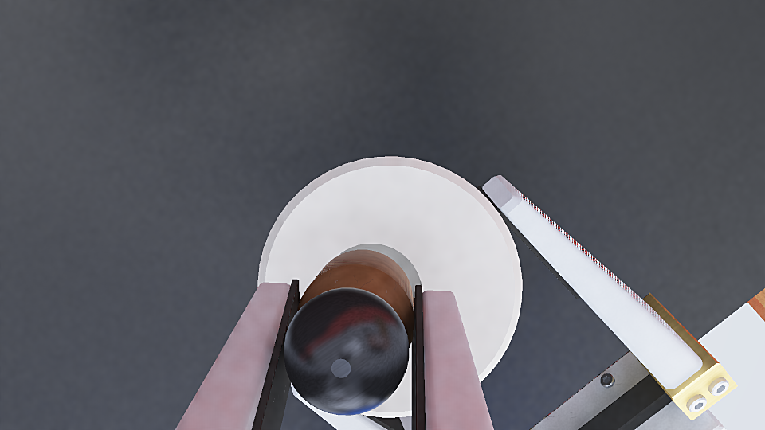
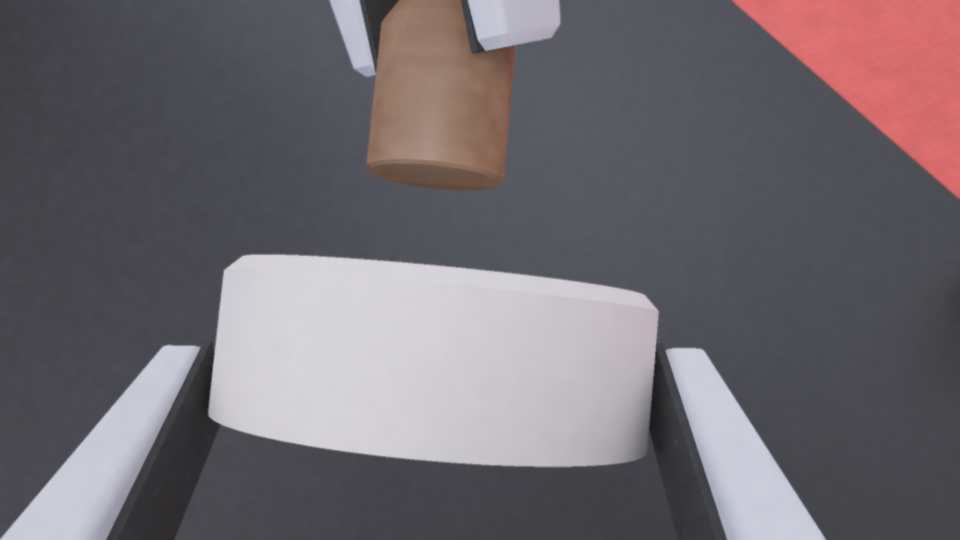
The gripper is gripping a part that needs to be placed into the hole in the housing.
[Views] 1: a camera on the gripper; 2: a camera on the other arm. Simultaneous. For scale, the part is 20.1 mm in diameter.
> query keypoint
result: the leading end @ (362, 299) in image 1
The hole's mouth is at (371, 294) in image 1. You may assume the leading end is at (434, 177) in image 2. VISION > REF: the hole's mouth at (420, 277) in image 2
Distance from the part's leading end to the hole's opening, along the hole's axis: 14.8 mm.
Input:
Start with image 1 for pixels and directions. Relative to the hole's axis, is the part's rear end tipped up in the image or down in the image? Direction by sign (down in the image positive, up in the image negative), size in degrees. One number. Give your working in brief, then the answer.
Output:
Leading end at (362, 299)
30 mm back along its center line: (351, 335)
If it were straight, that would be at (353, 338)
The difference has a component of 2.3 px up in the image
At about 6.29 px/mm, that's 2.3 / 6.29 = 0.4 mm
Its rear end leans asin(0.4 / 30) = 1° that way, so its leading end points down in the image
Answer: -1
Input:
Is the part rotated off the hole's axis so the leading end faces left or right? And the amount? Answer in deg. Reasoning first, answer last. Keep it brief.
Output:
Leading end at (362, 299)
30 mm back along its center line: (351, 335)
If it were straight, that would be at (353, 338)
The difference has a component of 1.9 px left
At about 6.4 px/mm, that's 1.9 / 6.4 = 0.3 mm
Its rear end leans asin(0.3 / 30) = 1° that way, so its leading end points right
Answer: right, 1°
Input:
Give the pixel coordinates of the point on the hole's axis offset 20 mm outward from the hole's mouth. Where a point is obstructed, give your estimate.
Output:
(367, 314)
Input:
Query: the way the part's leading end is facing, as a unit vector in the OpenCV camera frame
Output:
[0.03, -0.07, 1.00]
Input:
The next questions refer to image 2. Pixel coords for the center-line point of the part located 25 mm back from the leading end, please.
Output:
(451, 12)
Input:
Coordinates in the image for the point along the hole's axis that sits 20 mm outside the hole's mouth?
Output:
(434, 139)
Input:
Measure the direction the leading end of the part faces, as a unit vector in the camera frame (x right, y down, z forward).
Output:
[-0.09, 0.99, -0.08]
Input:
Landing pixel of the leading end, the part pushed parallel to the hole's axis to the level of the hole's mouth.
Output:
(424, 278)
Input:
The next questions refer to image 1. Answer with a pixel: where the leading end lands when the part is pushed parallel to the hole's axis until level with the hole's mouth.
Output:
(365, 285)
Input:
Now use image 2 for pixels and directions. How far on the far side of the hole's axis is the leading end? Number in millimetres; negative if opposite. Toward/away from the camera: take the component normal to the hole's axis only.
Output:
2.2
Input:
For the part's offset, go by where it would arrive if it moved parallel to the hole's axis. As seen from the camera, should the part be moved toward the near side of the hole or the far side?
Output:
near
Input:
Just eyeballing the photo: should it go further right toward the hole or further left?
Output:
It should go further left.
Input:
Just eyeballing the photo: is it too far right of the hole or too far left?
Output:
It's too far right.
